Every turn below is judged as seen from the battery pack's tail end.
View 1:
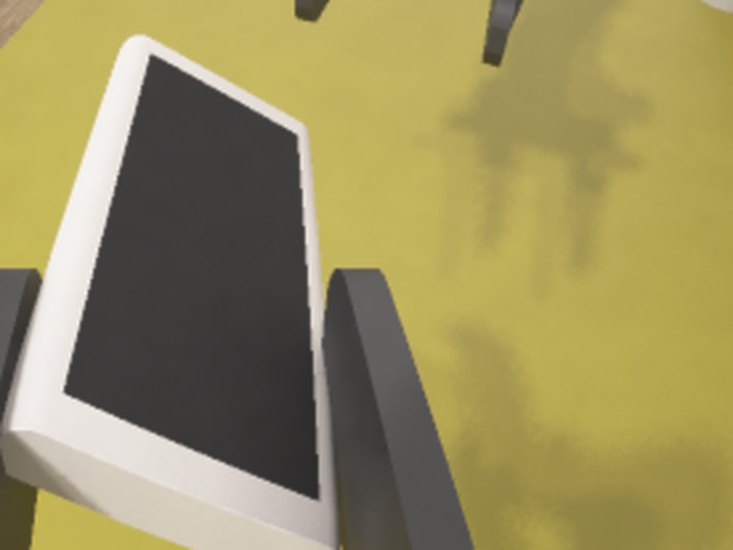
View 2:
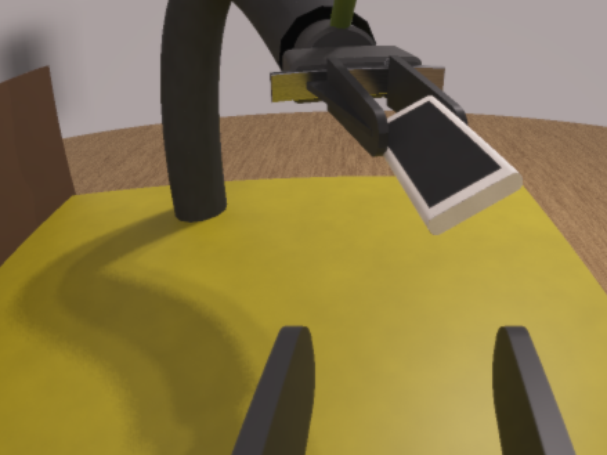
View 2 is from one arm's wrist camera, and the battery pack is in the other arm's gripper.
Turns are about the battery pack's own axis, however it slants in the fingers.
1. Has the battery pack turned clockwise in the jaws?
Yes
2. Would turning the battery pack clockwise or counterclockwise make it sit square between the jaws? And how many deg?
29.9° counterclockwise
